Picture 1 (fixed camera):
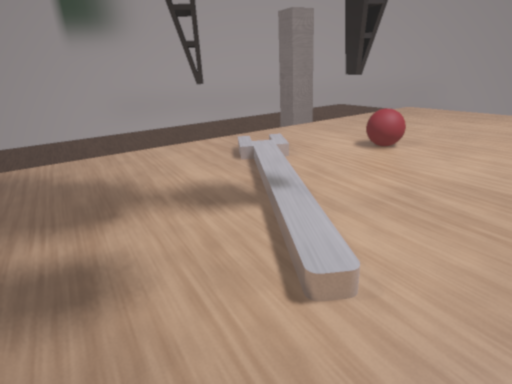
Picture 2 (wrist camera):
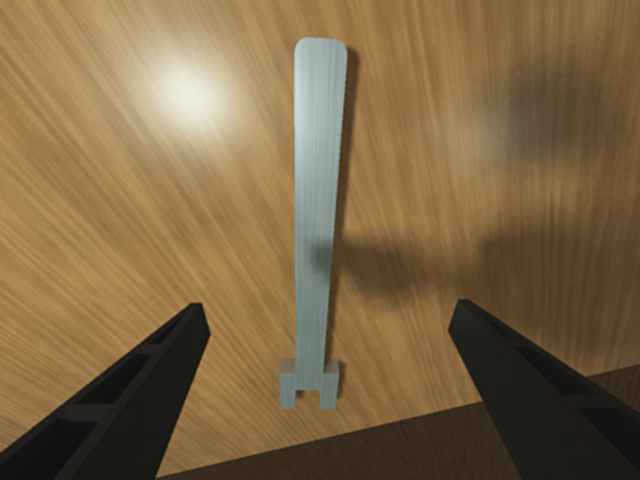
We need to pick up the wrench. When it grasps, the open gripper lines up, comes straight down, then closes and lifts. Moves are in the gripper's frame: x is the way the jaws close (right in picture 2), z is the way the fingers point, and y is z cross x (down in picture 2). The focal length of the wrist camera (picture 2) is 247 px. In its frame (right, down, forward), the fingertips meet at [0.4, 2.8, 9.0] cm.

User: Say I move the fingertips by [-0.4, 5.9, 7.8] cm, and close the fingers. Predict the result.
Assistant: It's held firmly, and lifts cleanly.

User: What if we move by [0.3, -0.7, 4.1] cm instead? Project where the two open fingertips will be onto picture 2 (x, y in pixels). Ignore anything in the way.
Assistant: [241, 246] and [420, 244]

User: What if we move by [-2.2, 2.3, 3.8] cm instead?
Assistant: [202, 298] and [367, 296]

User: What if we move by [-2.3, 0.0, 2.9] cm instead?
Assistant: [180, 272] and [372, 270]

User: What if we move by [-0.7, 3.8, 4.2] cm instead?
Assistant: [237, 314] and [389, 312]
